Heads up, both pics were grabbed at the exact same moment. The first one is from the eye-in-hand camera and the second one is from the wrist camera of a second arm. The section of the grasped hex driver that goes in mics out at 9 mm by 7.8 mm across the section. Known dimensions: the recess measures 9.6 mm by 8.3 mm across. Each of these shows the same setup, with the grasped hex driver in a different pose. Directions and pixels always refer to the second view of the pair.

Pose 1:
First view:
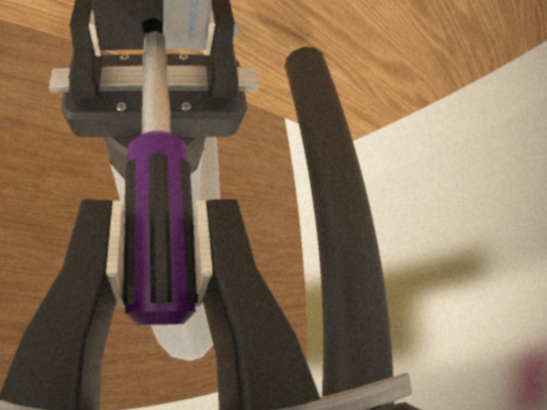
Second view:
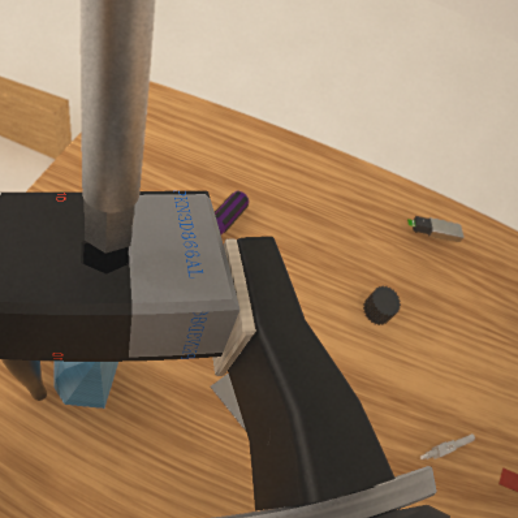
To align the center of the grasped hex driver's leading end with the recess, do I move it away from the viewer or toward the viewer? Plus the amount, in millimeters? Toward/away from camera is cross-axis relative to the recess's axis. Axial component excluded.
1.3 mm away

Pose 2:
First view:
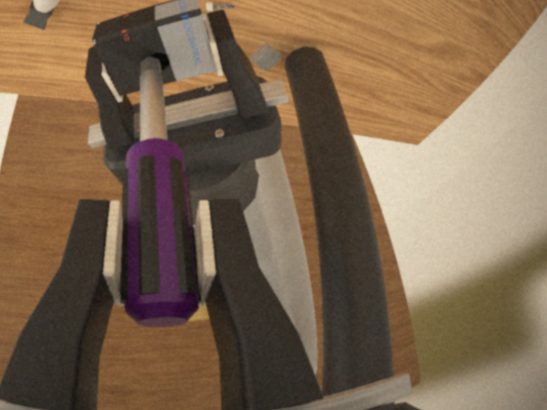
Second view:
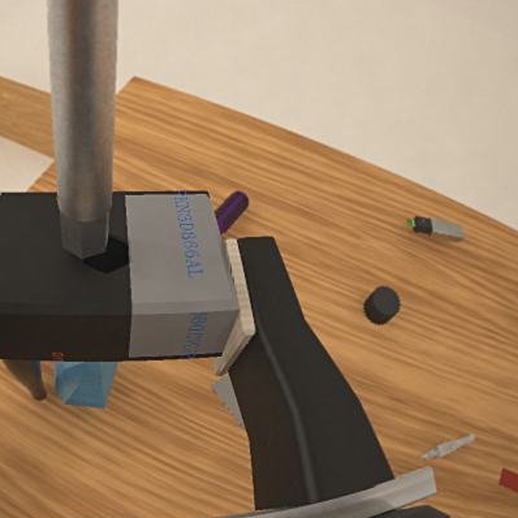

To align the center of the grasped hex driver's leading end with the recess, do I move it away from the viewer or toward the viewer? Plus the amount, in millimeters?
1.1 mm toward

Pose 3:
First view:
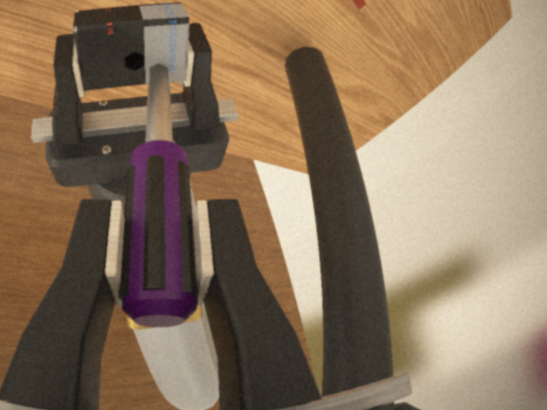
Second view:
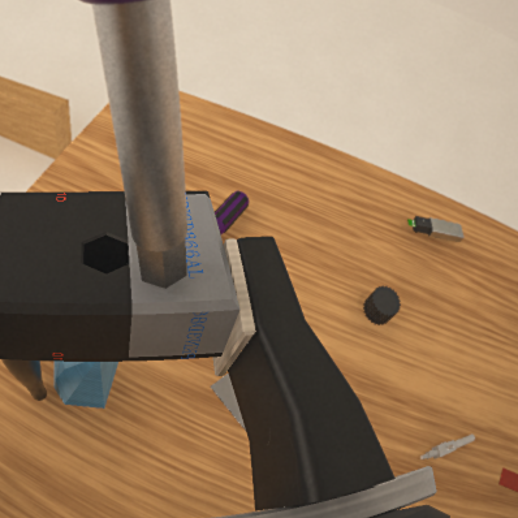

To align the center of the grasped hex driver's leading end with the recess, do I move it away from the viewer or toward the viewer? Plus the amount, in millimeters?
4.1 mm away
